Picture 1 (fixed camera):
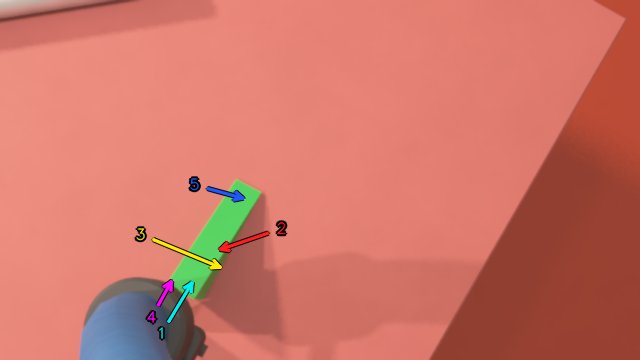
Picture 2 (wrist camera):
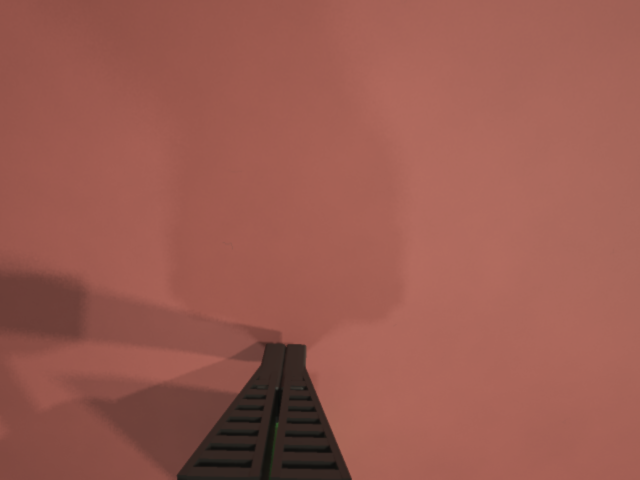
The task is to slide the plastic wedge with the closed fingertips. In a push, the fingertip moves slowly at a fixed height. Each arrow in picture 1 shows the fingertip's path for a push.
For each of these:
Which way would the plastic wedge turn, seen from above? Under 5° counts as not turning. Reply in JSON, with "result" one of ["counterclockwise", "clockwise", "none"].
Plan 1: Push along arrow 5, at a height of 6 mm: {"result": "clockwise"}
